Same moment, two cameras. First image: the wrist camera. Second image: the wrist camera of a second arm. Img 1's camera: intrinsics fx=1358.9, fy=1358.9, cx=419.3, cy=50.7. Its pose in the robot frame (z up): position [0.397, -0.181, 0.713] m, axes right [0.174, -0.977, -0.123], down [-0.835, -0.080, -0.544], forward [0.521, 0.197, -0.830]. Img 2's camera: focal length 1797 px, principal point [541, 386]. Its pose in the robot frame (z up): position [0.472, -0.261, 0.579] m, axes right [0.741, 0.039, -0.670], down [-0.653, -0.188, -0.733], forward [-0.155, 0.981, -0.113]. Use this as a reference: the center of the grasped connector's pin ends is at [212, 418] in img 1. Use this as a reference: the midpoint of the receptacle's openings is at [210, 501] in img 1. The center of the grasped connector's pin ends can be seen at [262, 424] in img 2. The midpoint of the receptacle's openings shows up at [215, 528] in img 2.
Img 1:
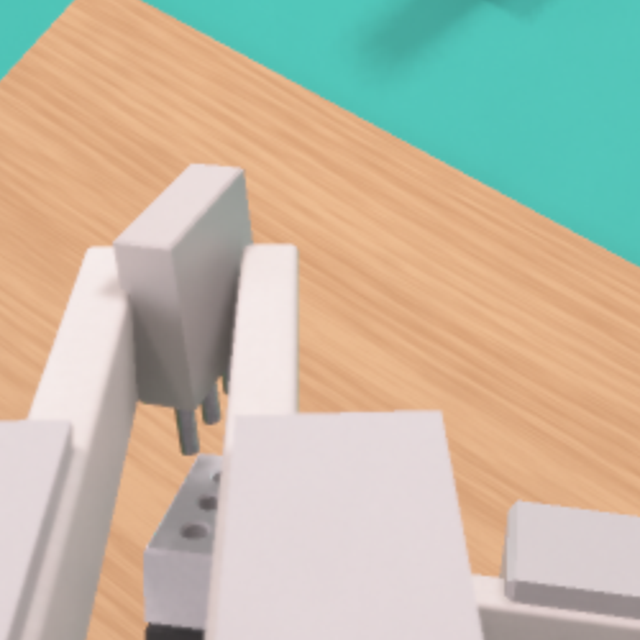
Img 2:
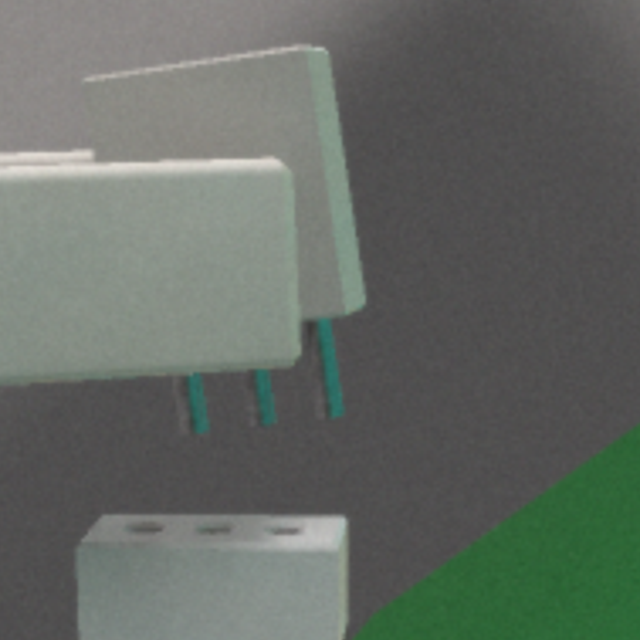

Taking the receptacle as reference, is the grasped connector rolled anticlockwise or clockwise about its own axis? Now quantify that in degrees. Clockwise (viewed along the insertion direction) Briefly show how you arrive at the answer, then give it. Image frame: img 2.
Across its tip, its midline runs from [183, 433] to [343, 415]
Matched to the receptacle, that would run from [180, 435] to [345, 412]
So it's rolled about 9° clockwise
Answer: Clockwise, 9 degrees
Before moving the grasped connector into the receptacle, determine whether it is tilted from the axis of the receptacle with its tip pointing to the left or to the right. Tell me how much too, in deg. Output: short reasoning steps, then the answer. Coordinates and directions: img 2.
Tip at [262, 424]
20 mm back along its center line: [219, 146]
If it were straight, that would be at [259, 144]
The difference has a component of 40.1 px to the left
At about 14.42 px/mm, that's 40.1 / 14.42 = 2.8 mm
Its rear end leans asin(2.8 / 20) = 8° that way, so its tip points to the right
Answer: Right, 8 degrees
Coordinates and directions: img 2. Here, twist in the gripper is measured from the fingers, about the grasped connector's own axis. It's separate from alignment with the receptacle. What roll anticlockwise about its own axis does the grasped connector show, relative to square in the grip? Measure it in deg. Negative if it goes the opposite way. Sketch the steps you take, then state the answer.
Across its tip, its midline runs from [183, 433] to [343, 415]
Square in the fingers, that would run from [179, 438] to [344, 410]
So it's rolled about 22° clockwise
Answer: -22
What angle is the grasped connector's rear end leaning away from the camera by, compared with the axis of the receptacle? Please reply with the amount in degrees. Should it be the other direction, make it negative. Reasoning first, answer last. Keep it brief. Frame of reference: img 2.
If it were straight, the grasped connector would be seen about 78° from end-on
It's seen about 83° from end-on
Its rear end leans 83 - 78 = 5° further from the camera, so its tip points nearer to the camera
Answer: 5
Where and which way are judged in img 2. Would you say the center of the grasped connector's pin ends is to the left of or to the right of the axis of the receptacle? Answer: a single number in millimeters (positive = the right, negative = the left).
3.4
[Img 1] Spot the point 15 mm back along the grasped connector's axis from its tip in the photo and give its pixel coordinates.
[194, 297]
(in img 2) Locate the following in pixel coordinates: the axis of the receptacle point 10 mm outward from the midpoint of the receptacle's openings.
[213, 392]
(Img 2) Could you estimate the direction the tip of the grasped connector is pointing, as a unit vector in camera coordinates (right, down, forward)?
[0.13, 0.98, 0.13]
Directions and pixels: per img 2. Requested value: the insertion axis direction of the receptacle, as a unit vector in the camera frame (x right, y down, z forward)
[-0.02, 0.98, 0.19]
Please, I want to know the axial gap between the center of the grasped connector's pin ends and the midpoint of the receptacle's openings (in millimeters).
7.6 mm
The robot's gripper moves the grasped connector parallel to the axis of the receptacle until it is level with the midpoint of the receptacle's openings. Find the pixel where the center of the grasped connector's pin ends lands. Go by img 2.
[264, 526]
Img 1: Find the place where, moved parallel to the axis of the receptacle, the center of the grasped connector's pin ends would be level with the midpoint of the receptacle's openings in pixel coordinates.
[212, 482]
